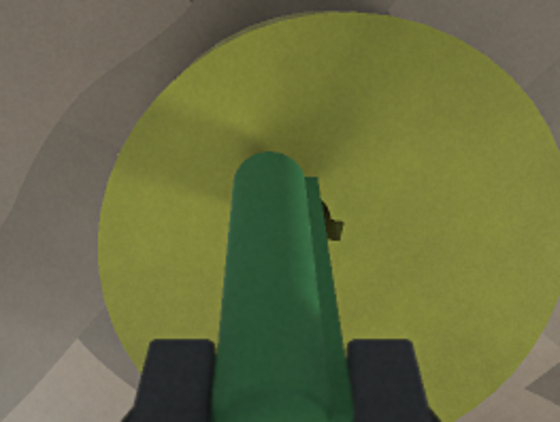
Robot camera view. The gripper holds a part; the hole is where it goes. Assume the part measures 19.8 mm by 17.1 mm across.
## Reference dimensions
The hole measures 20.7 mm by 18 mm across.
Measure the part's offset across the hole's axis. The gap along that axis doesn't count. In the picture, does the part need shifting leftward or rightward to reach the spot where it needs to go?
It needs shifting rightward.
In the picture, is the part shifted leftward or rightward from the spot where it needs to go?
It's shifted leftward.
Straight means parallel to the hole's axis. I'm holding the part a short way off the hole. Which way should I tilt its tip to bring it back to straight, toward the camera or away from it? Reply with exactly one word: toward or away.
away
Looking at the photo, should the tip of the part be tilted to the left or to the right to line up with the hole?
To the left.
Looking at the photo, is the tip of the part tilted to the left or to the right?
To the right.
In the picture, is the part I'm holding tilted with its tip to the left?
No
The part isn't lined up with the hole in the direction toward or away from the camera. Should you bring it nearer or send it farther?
Farther
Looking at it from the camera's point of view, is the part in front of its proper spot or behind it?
front
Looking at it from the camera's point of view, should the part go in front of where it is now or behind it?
behind
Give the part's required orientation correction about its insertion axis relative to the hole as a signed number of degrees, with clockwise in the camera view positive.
9.0°
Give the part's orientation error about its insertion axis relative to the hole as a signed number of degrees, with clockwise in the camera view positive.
-9.0°
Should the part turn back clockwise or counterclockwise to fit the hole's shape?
clockwise
